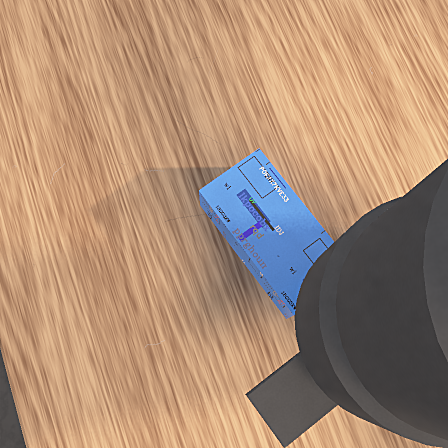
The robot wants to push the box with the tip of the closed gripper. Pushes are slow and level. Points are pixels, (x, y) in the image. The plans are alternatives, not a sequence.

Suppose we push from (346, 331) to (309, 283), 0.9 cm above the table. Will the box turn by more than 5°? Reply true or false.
false

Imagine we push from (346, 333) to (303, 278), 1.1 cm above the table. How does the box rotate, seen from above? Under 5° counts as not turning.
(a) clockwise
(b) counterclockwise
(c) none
c

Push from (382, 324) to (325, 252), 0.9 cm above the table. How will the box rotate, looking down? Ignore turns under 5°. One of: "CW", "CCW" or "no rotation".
CCW

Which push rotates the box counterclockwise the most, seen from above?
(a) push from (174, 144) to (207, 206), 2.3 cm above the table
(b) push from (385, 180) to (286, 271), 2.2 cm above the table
(a)

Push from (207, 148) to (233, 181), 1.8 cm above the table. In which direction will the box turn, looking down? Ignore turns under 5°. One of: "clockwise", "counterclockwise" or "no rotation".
no rotation

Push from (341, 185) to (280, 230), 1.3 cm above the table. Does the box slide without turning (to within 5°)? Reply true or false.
true

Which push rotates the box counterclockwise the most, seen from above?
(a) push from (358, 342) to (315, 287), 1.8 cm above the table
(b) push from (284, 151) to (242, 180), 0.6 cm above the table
(b)

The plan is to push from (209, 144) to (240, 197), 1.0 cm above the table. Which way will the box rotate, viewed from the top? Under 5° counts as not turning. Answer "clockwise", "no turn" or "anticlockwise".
no turn

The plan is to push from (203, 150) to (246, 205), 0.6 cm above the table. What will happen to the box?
It slides along with almost no turn.
